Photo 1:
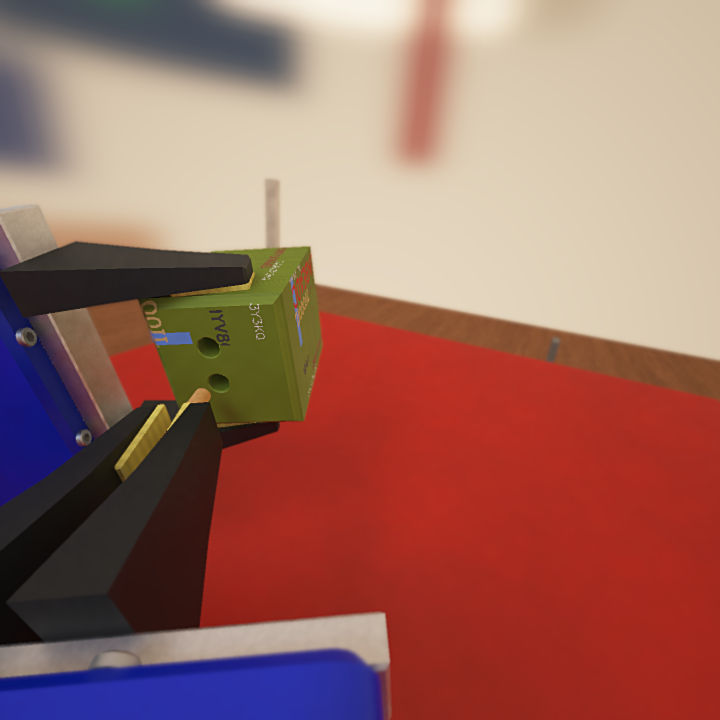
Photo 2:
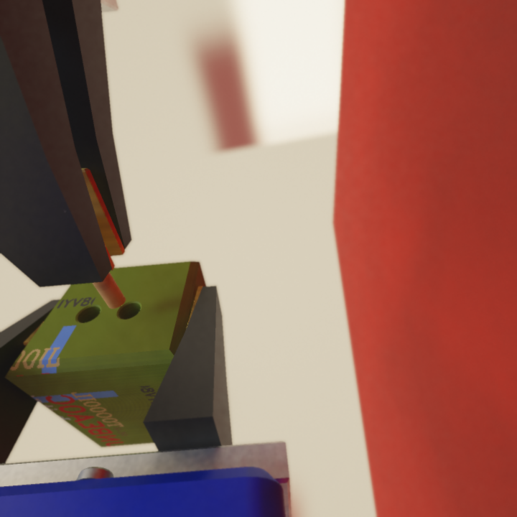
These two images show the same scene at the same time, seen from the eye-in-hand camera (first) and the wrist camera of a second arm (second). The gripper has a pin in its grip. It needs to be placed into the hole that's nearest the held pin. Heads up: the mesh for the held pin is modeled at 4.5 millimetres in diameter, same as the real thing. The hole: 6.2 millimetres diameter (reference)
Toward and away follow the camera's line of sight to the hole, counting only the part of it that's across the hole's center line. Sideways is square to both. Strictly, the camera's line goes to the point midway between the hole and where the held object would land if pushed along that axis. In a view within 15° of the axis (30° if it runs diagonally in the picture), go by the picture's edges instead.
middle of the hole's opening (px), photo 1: (218, 383)
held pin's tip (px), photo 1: (202, 394)
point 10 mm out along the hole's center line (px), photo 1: (206, 403)
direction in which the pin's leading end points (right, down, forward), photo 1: [-0.01, -0.45, 0.89]
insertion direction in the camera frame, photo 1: [0.02, -0.50, 0.86]
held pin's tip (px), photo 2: (117, 302)
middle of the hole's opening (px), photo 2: (129, 310)
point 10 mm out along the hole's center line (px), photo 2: (115, 285)
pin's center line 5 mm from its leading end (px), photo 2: (108, 289)
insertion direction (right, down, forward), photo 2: [0.07, 0.77, 0.63]
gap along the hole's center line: 6.0 mm
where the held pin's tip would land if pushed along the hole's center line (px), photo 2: (125, 316)
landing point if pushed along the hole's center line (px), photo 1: (210, 383)
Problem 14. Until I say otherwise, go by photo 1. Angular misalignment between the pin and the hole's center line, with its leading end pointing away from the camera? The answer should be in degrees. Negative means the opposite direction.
4
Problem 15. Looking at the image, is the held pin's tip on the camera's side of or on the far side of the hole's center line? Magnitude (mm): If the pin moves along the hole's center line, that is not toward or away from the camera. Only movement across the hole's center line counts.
far side, 1.5 mm
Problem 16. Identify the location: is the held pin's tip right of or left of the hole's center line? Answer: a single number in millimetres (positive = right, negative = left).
-2.0
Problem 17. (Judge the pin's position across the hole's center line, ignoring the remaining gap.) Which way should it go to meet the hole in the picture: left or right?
Right
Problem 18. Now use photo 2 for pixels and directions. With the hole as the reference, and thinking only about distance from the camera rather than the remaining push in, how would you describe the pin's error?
Closer to the camera than the target
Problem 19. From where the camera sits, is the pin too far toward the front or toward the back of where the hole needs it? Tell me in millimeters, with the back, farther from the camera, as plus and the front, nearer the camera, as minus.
-1.9 mm
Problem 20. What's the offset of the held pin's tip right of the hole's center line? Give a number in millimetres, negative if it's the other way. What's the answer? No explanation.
-1.6
